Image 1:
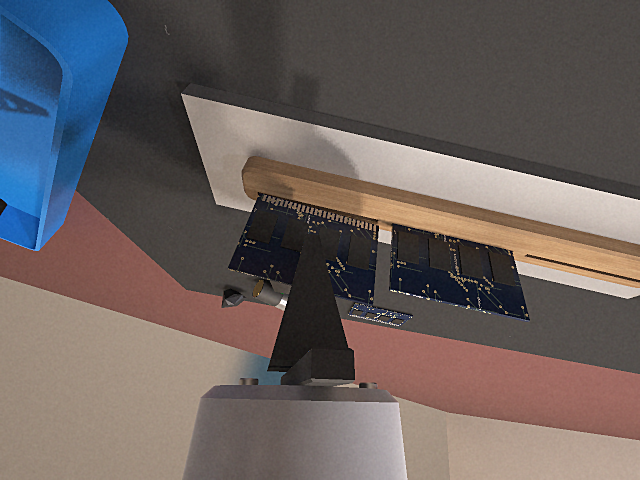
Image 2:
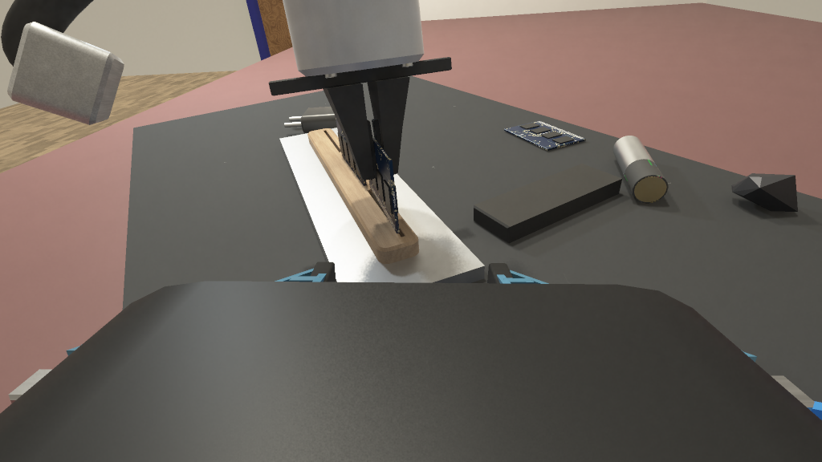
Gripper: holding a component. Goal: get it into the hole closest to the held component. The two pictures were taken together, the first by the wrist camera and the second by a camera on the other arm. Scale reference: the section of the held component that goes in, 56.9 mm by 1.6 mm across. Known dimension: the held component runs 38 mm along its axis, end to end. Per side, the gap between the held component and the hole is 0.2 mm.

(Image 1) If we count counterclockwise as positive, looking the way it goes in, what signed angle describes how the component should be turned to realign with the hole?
4°

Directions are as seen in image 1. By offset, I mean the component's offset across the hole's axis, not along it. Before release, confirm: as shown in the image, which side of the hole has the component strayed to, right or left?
Right
